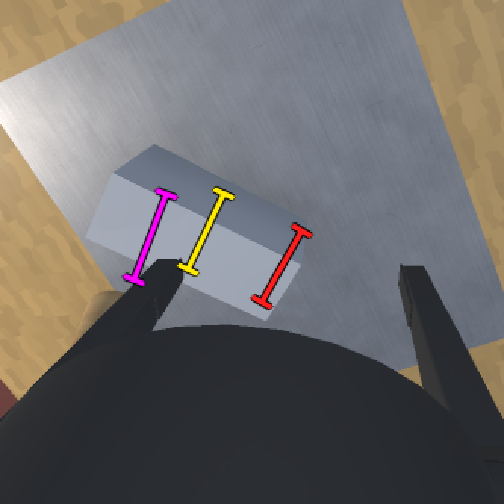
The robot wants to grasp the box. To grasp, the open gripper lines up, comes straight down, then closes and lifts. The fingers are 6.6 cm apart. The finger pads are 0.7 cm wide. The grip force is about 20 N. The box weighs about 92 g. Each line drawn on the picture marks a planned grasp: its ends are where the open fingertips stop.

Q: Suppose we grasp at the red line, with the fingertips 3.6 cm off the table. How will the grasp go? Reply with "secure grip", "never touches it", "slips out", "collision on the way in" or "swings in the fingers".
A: secure grip
